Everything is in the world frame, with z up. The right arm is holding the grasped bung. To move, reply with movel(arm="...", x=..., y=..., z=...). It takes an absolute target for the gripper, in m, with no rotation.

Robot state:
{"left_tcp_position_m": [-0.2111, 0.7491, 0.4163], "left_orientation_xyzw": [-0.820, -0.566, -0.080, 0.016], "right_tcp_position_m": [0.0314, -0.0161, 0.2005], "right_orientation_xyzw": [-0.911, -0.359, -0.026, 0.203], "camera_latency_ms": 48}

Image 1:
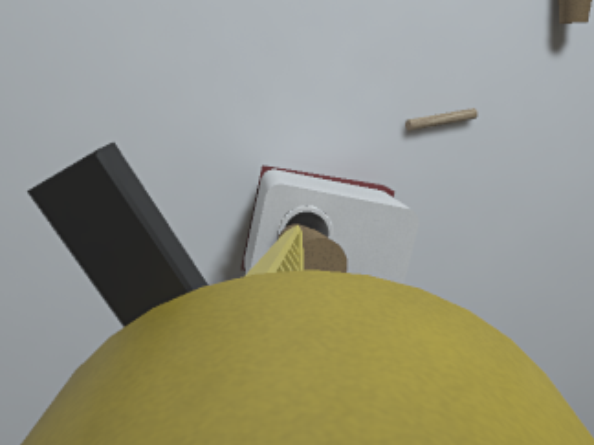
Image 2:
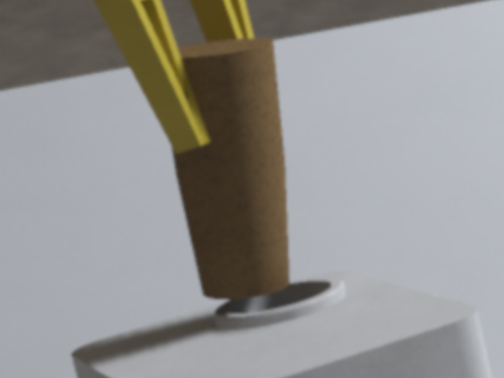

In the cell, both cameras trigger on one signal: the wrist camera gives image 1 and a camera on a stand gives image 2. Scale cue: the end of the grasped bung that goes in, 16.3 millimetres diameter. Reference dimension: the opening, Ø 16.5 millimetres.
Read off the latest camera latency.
48 ms
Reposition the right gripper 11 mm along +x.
movel(arm="right", x=0.0424, y=-0.0161, z=0.2005)
